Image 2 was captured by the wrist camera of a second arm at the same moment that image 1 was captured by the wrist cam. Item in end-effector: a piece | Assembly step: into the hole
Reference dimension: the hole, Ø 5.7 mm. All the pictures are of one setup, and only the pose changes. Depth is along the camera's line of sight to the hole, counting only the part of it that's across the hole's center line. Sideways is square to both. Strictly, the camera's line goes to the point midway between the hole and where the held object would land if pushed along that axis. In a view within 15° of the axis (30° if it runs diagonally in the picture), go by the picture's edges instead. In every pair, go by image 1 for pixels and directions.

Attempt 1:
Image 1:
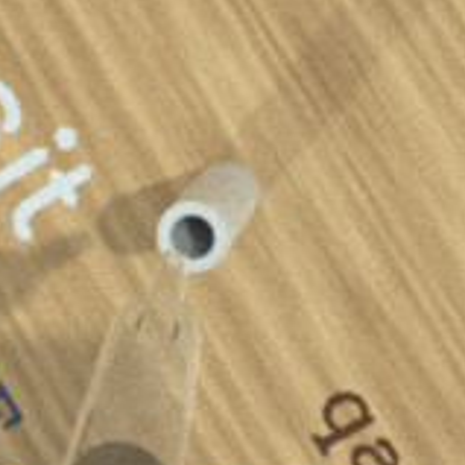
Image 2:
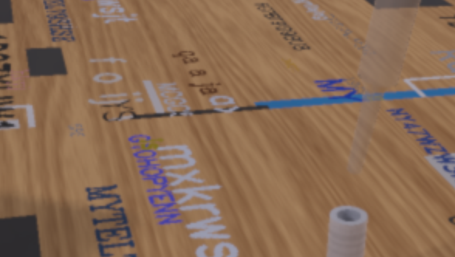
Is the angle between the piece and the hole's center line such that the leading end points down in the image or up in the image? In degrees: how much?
Up, 1 degree
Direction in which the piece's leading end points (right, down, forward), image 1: [0.01, -0.14, 0.99]

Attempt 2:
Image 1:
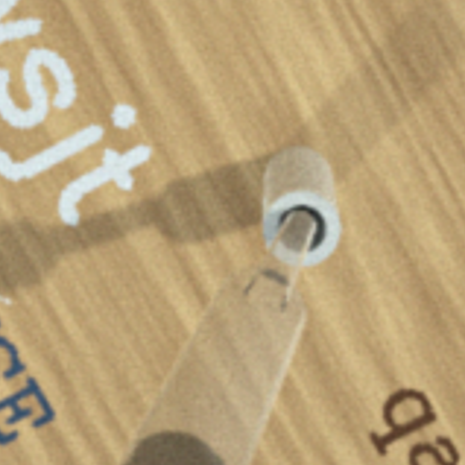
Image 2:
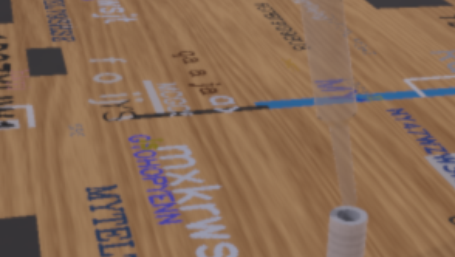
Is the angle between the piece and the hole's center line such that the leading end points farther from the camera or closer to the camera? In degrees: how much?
Closer, 4 degrees
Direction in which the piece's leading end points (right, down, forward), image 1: [0.20, -0.21, 0.96]

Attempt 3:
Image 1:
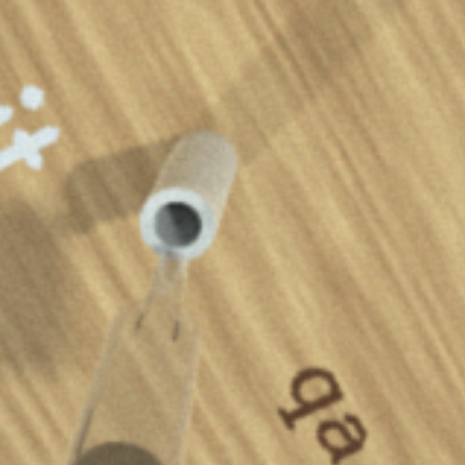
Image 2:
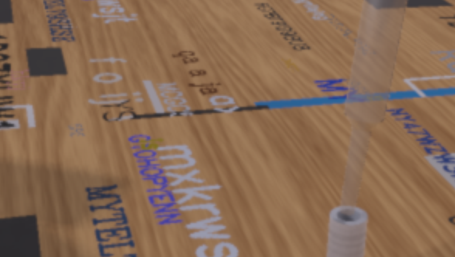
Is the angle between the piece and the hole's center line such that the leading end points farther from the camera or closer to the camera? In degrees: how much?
Farther, 6 degrees
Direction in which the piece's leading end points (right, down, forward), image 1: [0.01, -0.14, 0.99]

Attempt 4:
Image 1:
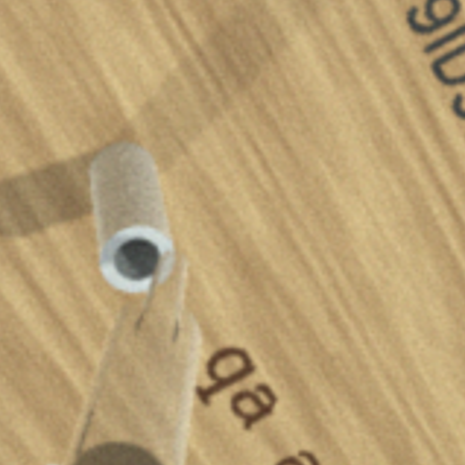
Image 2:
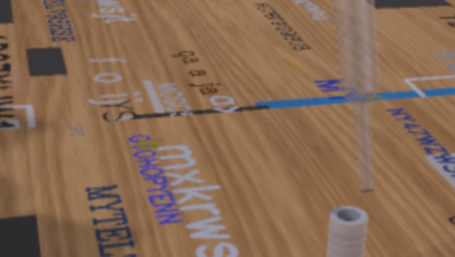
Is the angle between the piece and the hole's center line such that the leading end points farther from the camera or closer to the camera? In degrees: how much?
Farther, 14 degrees
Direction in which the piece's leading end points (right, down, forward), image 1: [0.01, -0.14, 0.99]

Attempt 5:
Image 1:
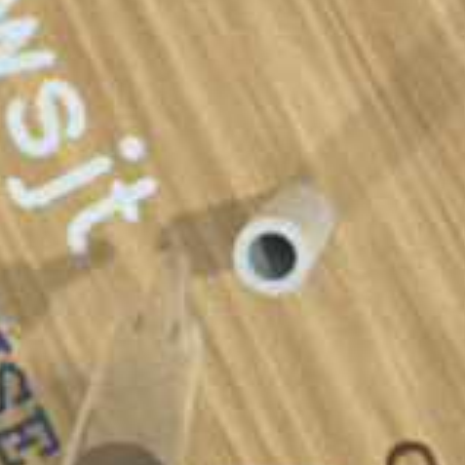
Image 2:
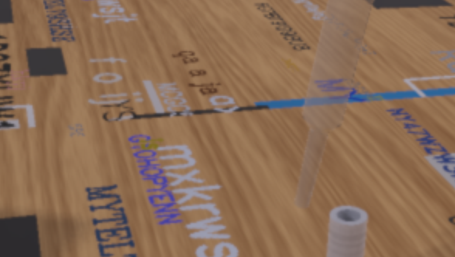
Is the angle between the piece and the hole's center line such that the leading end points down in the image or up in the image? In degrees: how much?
Up, 5 degrees
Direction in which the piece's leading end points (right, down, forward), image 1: [0.01, -0.14, 0.99]
